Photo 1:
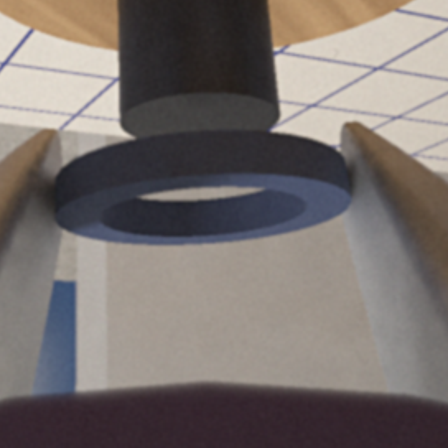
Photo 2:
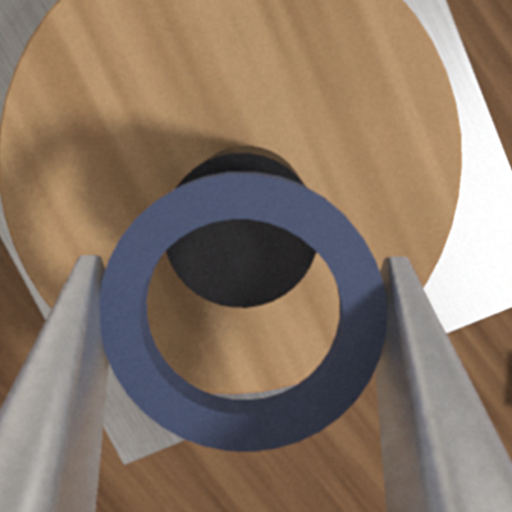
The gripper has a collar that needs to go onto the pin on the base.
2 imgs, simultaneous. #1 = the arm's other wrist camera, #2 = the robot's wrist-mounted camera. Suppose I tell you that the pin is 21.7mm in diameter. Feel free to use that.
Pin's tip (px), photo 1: [199, 121]
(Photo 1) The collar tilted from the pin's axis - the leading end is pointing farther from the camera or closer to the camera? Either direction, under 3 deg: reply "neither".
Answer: neither
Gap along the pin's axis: 9 mm
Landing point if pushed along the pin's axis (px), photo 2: [243, 292]
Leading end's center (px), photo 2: [241, 309]
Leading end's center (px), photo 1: [199, 174]
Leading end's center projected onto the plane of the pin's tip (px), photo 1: [195, 99]
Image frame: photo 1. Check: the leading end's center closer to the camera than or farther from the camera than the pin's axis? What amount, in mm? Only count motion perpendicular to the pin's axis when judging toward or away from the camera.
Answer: Closer, 8 mm
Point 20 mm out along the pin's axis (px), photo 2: [235, 260]
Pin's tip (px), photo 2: [240, 232]
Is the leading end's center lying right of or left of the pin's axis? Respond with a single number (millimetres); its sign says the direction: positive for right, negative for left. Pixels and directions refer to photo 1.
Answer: 0
